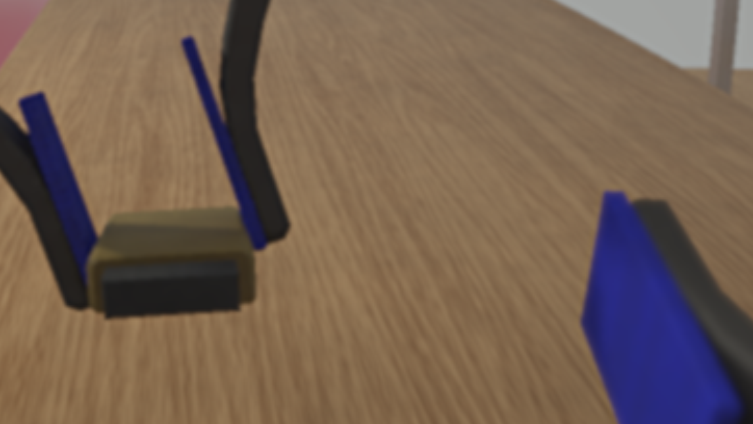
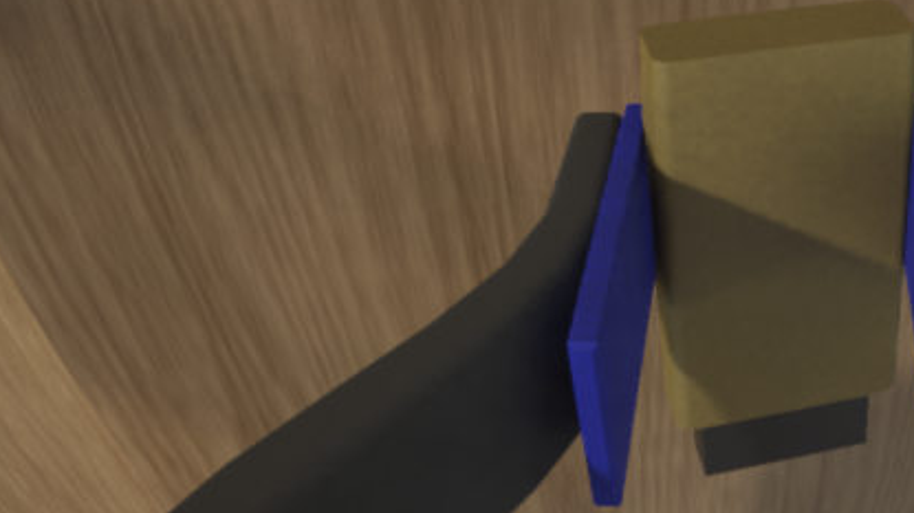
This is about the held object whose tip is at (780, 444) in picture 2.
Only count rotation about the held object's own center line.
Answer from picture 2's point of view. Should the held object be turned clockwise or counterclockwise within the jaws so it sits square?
Clockwise

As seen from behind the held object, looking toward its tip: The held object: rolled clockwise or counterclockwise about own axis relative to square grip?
Counterclockwise

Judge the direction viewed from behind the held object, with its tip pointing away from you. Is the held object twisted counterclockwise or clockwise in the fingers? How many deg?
Counterclockwise, 16.4°
